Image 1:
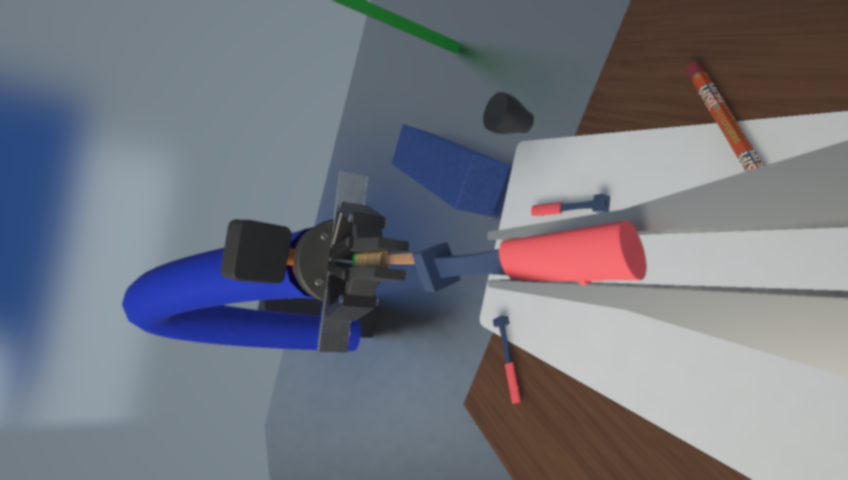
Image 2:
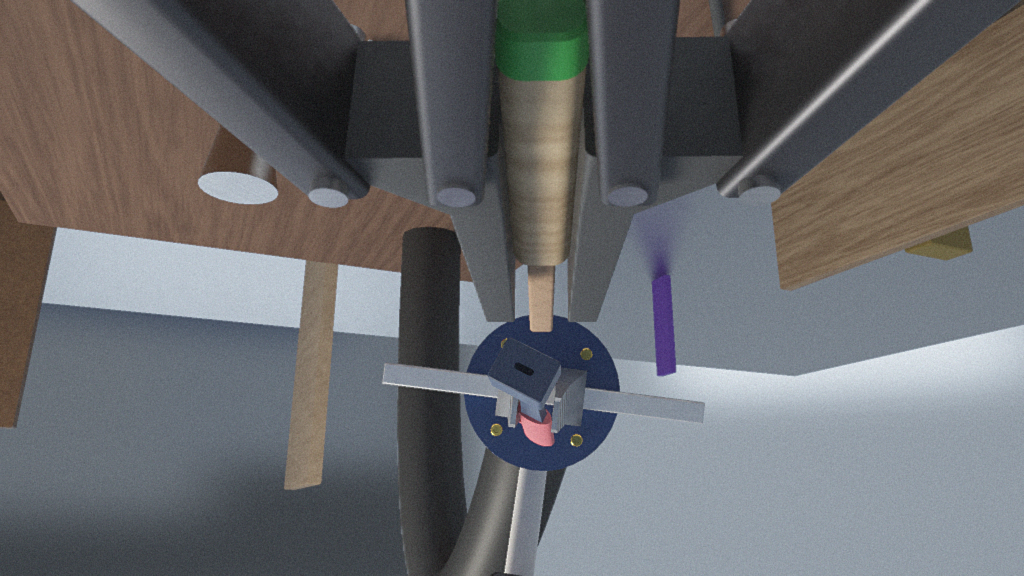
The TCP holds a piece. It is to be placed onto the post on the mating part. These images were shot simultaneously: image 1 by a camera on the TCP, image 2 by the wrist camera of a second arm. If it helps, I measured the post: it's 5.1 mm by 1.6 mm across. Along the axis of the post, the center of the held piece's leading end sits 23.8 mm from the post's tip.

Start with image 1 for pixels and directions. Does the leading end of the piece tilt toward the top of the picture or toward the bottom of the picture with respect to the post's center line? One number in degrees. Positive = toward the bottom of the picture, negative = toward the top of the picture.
2.3

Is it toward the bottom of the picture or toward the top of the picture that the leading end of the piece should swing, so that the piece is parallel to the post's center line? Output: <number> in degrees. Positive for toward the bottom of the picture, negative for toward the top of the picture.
-2.3

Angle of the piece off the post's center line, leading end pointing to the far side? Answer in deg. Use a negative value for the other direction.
-0.6

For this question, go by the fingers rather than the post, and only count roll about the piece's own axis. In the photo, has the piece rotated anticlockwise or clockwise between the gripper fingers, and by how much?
It has rotated 20.7° anticlockwise between the fingers.

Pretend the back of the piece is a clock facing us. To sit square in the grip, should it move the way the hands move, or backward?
It should move the way the hands move, 20.7°.

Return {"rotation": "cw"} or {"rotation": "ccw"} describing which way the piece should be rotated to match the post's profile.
{"rotation": "cw"}

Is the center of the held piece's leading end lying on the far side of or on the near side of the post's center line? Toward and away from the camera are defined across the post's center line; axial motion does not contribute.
Near side

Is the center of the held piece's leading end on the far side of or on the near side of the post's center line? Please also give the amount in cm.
Near side, 0.32 cm

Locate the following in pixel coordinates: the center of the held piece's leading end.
[431, 267]

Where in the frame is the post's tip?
[415, 258]

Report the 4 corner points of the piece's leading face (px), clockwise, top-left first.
[411, 254], [437, 243], [450, 280], [425, 291]

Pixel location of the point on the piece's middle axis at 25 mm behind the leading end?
[463, 264]

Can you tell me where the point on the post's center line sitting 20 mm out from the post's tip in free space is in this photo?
[434, 257]

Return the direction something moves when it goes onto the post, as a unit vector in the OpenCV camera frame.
[-0.40, 0.05, 0.91]

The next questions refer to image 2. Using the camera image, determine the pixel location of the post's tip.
[541, 328]

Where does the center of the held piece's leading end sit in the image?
[524, 369]

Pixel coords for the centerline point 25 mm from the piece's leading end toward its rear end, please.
[529, 392]

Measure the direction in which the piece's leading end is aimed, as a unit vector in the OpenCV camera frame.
[-0.08, -0.37, -0.92]

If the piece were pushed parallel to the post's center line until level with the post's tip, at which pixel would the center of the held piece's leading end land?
[521, 339]

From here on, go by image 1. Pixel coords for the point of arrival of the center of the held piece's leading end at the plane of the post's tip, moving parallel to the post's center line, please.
[408, 267]
